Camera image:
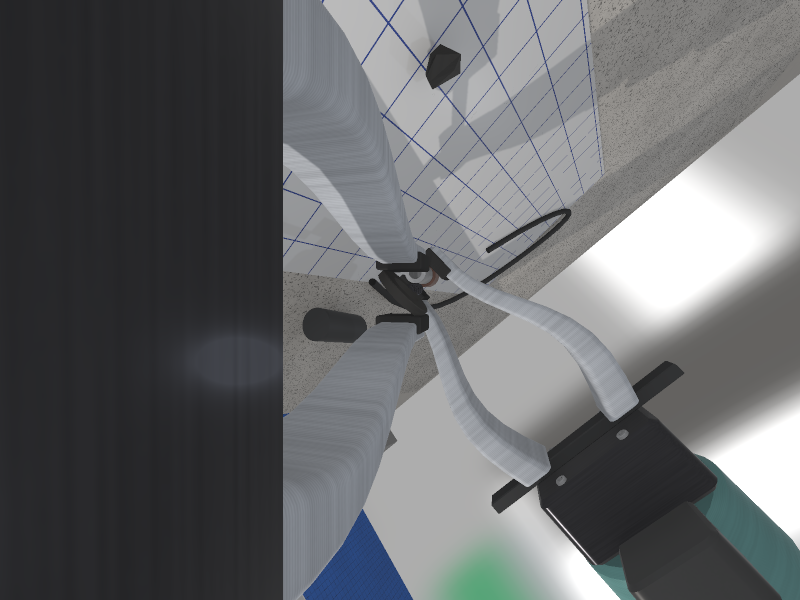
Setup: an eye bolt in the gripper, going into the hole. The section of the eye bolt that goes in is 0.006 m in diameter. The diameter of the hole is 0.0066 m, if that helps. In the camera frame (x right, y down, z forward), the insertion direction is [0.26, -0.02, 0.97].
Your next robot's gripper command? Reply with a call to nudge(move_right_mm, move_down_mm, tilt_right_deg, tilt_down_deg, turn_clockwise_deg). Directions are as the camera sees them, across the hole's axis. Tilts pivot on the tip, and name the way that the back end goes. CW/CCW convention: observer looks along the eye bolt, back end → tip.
nudge(-1.4, -8.3, -3, -3, 0)
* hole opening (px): (415,272)
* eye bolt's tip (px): (417,288)
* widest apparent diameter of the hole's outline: 13 px
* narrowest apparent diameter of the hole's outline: 13 px
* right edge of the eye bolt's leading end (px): (423,288)
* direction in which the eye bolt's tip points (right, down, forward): [0.21, -0.07, 0.98]

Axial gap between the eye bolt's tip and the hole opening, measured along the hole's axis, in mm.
Can't tell exactly from nearly end-on: roughly 0 to 16 mm. A side view would help.
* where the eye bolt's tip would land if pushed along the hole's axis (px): (417,288)
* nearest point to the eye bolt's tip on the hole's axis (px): (415,272)
